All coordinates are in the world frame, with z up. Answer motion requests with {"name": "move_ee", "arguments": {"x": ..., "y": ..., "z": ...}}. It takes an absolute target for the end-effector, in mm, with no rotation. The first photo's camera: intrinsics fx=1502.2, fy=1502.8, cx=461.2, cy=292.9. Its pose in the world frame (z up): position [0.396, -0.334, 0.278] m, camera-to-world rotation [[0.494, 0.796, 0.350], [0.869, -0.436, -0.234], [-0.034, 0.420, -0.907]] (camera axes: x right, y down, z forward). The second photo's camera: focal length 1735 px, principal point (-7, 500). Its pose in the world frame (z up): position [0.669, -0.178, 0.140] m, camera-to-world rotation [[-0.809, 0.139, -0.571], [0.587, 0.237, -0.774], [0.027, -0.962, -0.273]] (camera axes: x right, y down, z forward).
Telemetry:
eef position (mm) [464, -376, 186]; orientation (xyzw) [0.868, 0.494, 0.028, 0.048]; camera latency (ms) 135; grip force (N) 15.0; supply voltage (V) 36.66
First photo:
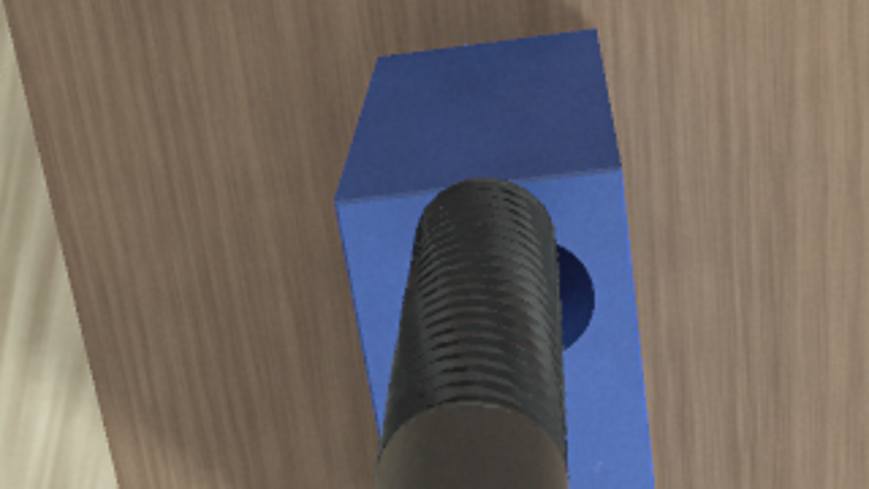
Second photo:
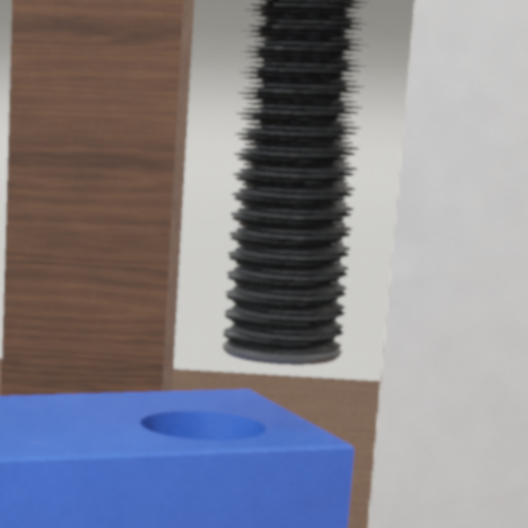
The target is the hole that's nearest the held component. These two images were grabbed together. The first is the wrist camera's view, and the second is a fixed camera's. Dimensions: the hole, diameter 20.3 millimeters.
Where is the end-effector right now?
[464, -376, 186]
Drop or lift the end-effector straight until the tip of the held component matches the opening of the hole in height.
{"name": "move_ee", "arguments": {"x": 464, "y": -376, "z": 175}}
